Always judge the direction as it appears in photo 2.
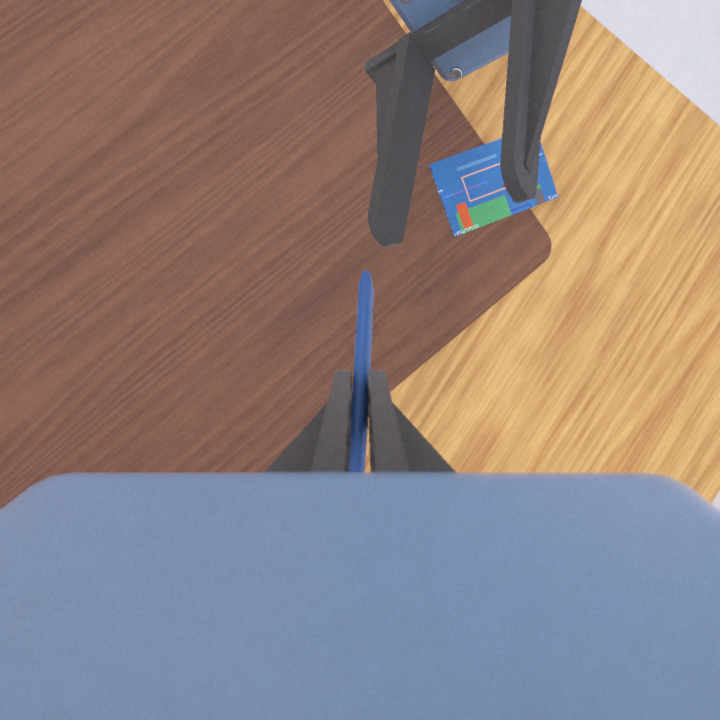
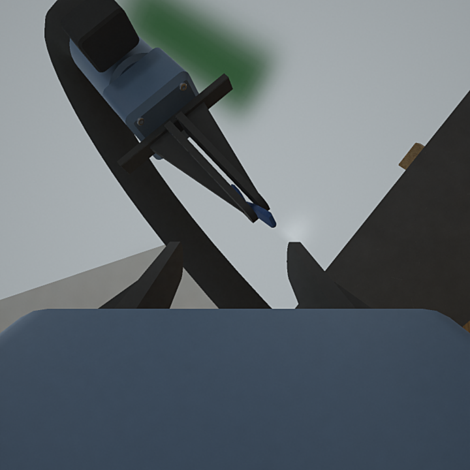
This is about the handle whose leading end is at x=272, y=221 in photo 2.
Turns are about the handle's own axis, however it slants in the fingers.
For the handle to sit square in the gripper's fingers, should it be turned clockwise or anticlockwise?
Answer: Anticlockwise
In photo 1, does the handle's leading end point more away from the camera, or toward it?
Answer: Away
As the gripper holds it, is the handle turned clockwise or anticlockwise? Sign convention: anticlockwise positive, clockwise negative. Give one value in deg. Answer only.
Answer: -12
